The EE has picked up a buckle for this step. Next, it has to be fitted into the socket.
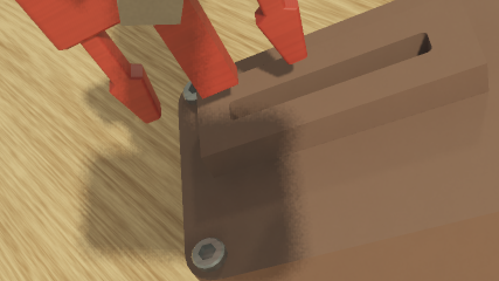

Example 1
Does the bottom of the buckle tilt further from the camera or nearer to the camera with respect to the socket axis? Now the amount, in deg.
Nearer, 1 deg
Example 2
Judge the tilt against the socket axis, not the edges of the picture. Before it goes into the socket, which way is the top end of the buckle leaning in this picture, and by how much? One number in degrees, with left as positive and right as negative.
3°
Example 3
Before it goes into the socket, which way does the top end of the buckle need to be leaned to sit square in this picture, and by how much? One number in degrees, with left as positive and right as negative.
-3°
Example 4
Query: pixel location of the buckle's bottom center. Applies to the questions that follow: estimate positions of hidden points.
(220, 84)
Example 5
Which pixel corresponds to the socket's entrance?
(323, 78)
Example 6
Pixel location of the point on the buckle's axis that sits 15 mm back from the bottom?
(185, 29)
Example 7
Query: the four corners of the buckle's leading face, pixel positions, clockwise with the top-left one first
(144, 108), (304, 40), (308, 57), (145, 124)
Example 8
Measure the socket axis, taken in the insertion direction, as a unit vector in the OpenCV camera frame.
[0.47, 0.46, 0.76]
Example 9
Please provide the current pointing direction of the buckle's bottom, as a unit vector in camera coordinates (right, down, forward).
[0.51, 0.45, 0.73]
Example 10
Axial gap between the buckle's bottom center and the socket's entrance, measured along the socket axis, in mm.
8 mm
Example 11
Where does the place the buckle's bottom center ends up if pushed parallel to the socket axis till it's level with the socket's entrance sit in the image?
(235, 112)
